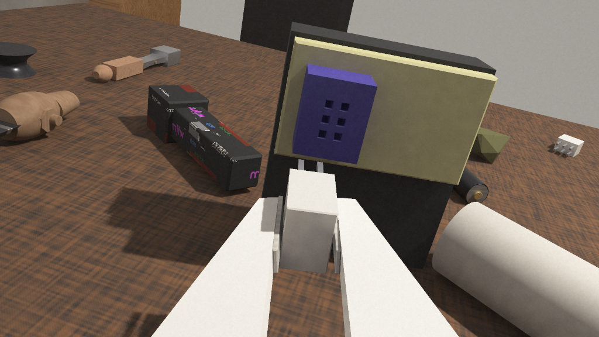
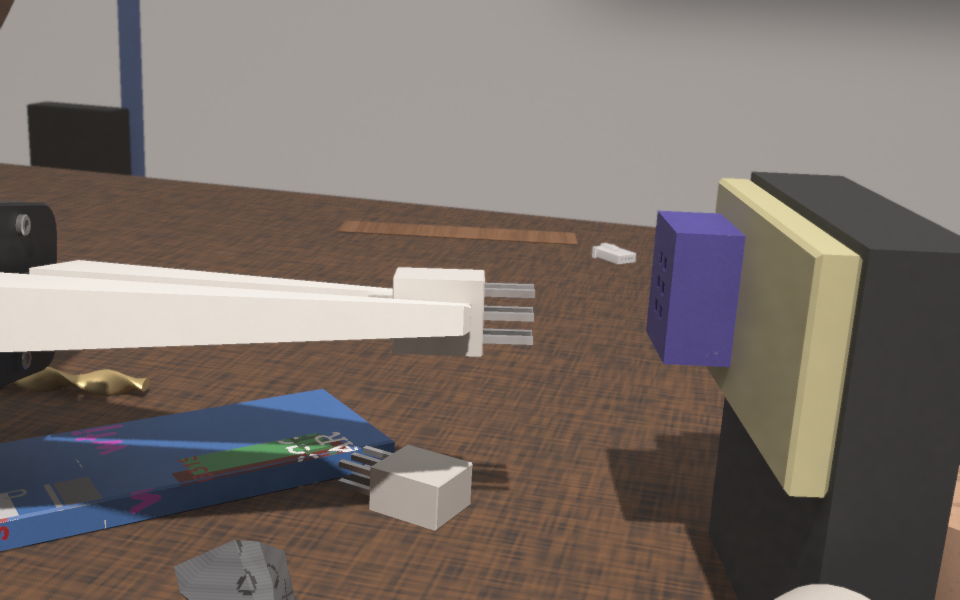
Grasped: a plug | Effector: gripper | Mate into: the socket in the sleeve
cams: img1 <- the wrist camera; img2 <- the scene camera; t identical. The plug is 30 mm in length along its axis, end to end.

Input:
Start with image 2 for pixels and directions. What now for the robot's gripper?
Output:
Turn the plug 3° clockwise, as seen from its tail end. Shift the plug 7 mm up in the image and 9 mm towards the camera. Then push it straight in.
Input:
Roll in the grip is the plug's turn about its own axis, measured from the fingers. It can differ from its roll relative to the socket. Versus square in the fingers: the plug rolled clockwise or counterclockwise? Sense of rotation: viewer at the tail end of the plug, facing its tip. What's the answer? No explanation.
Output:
clockwise
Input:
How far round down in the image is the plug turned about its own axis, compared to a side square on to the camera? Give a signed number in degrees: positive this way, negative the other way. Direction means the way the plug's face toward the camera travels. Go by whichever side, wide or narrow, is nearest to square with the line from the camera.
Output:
14
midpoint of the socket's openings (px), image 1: [333, 121]
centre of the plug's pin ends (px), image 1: [307, 179]
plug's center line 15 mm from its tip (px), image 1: [307, 207]
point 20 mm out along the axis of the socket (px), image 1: [338, 145]
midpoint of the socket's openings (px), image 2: [660, 285]
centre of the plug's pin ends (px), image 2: [533, 314]
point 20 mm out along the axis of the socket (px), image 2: [563, 280]
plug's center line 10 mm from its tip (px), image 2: [486, 312]
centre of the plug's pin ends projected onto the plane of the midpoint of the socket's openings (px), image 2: [650, 319]
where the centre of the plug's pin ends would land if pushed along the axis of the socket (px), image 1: [306, 144]
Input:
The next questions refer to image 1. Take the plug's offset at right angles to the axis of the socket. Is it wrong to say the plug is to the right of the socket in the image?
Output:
Yes
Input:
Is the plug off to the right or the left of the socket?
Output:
It's off to the left.
